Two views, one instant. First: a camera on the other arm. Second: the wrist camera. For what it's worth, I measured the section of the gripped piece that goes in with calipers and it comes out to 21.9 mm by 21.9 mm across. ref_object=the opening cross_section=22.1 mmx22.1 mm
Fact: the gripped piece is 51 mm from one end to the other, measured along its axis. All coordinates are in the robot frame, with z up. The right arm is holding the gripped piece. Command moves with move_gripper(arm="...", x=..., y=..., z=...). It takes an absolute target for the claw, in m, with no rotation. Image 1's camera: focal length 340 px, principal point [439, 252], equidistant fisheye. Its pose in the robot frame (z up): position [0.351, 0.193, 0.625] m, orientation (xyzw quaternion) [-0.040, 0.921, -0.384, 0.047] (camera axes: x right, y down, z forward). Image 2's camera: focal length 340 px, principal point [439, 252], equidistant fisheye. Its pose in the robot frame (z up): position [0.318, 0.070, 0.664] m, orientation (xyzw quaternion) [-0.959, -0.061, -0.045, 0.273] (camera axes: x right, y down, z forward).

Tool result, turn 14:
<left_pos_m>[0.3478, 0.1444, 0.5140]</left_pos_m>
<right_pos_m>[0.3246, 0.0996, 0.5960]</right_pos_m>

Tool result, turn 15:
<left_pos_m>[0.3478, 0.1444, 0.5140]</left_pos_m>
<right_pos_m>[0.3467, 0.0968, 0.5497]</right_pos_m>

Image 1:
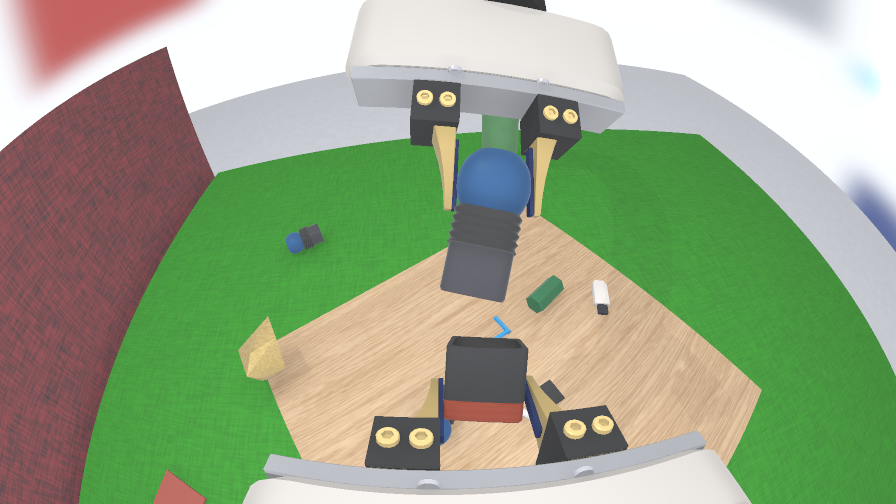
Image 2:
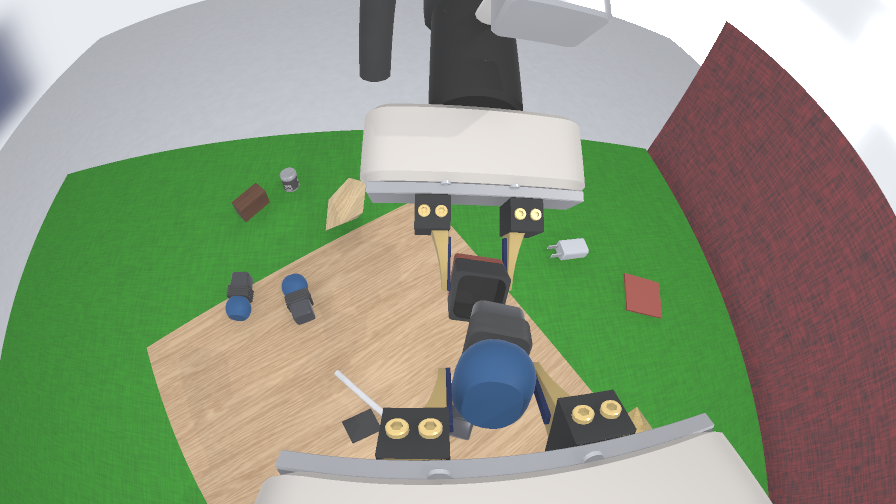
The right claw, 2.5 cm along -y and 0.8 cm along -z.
move_gripper(arm="right", x=0.3467, y=0.0718, z=0.5417)
